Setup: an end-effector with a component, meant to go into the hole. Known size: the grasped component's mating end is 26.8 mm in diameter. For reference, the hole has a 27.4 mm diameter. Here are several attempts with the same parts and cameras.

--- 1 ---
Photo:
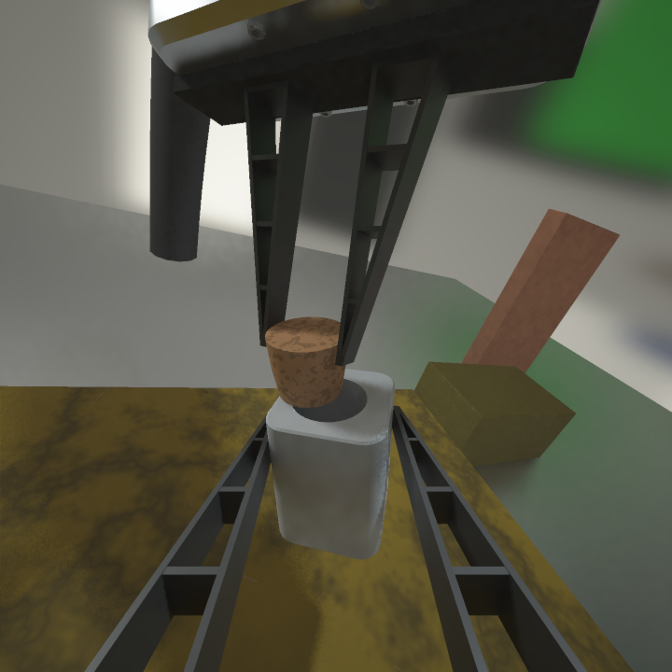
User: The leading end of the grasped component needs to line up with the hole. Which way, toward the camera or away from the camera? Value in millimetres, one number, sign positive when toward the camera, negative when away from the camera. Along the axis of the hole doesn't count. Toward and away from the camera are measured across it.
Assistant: 5.5
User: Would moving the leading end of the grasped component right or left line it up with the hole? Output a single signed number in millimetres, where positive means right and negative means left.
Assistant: 6.7
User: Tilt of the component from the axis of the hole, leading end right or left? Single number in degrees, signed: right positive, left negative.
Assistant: 0

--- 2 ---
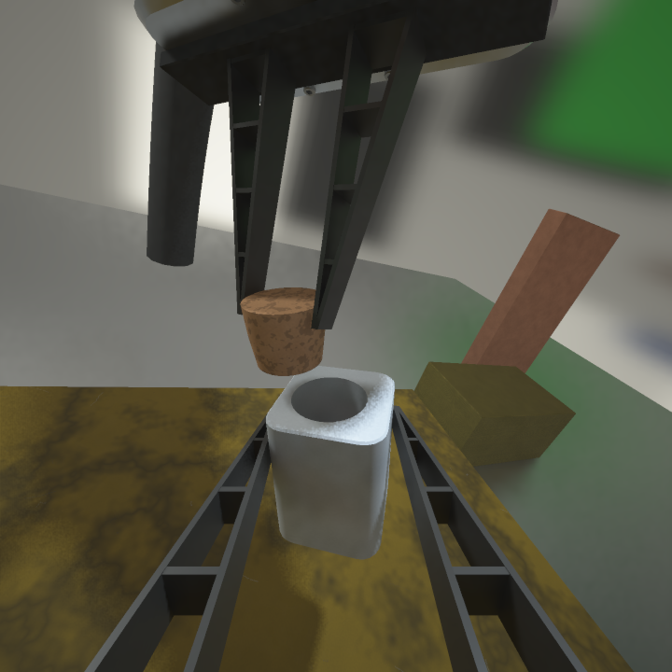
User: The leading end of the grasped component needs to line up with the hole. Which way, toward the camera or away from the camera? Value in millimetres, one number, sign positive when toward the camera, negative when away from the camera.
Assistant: 8.6
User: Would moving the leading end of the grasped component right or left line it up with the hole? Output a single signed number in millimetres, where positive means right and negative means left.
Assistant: 13.4
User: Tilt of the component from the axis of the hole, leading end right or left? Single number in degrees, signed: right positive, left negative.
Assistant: 1

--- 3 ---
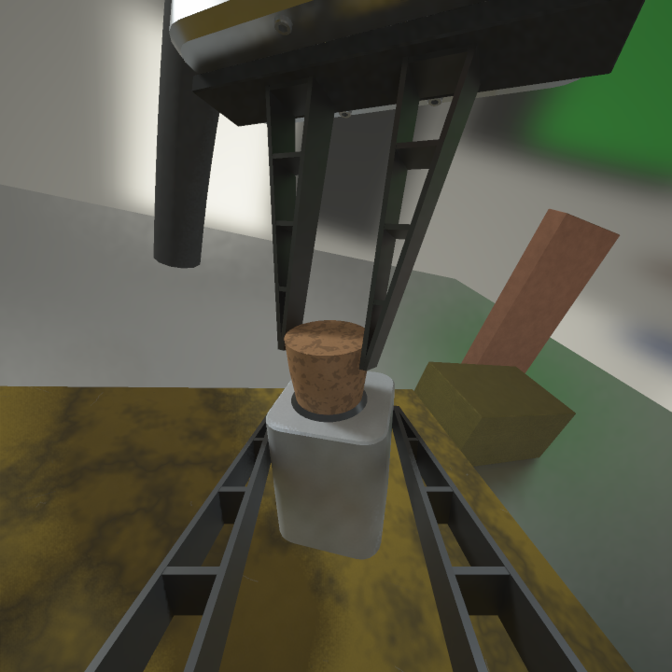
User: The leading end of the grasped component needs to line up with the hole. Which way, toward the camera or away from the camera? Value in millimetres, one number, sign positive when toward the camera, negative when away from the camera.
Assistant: 0.0
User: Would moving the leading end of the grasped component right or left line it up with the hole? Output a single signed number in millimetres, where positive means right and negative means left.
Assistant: 0.0
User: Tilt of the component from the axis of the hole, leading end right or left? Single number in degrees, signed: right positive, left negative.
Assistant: 0

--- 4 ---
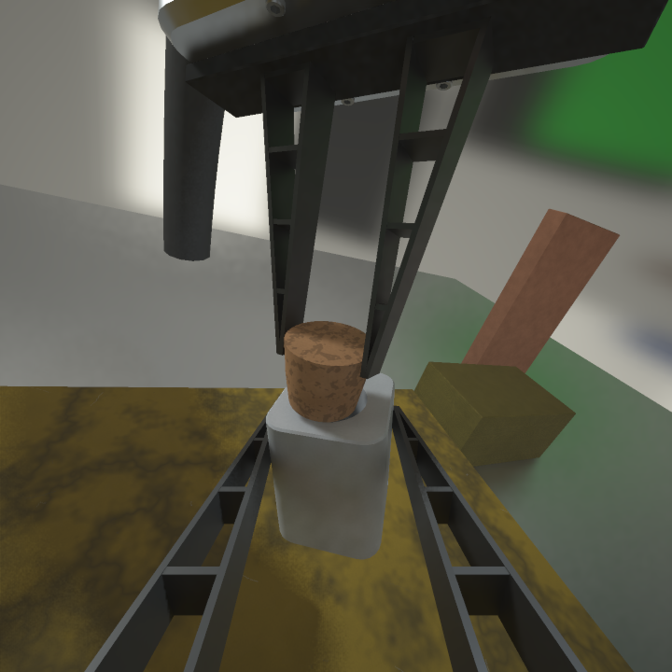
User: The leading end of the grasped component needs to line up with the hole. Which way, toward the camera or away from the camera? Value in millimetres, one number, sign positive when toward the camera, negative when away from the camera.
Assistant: -3.4
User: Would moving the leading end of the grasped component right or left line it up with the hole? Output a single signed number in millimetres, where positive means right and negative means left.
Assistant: 2.3
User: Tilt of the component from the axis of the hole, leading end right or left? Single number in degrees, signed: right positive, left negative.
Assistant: -7

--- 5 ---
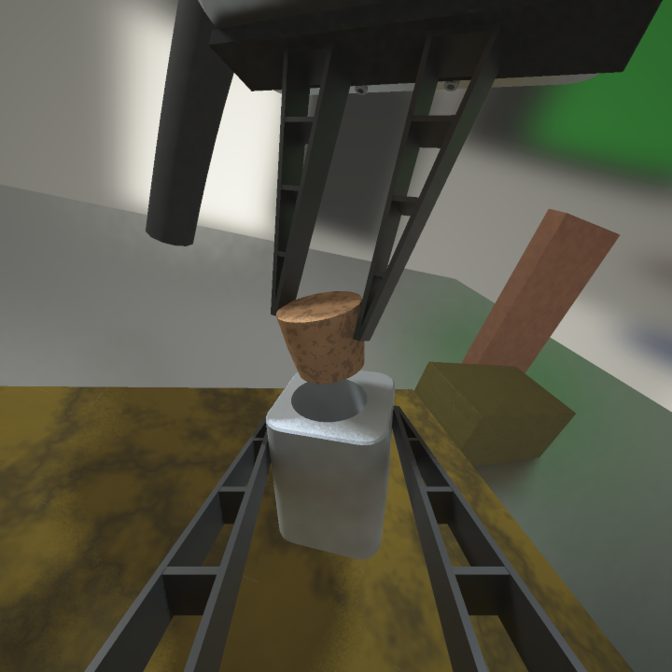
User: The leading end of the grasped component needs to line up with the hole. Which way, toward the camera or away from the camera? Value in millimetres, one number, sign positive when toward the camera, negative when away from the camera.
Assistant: 3.3
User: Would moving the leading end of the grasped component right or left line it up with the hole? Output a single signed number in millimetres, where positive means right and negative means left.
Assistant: -1.0
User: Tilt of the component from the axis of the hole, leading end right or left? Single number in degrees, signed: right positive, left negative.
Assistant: 9

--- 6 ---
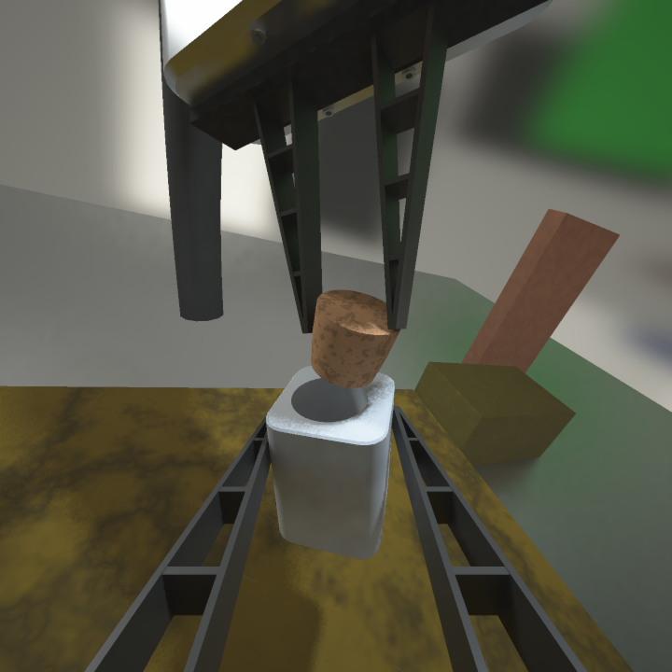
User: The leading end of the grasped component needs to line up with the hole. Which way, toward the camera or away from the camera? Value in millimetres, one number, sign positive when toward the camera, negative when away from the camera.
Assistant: 3.8
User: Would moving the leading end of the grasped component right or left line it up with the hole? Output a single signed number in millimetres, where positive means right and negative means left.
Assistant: -5.2
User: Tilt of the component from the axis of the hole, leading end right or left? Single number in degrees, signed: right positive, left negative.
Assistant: -14

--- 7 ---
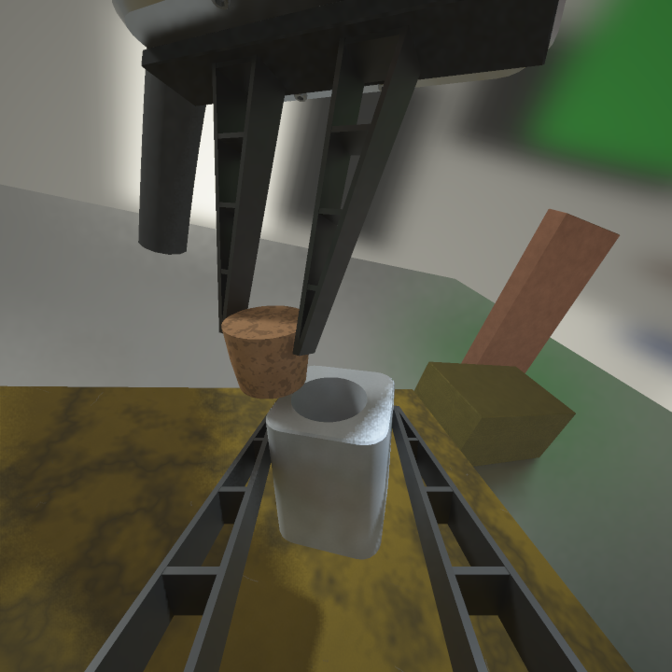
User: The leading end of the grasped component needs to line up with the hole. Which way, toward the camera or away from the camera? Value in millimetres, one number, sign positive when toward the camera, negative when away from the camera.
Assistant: 4.9
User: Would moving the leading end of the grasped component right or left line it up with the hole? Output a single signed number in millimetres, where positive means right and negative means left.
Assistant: 19.5
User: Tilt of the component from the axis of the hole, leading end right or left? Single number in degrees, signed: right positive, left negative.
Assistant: 0
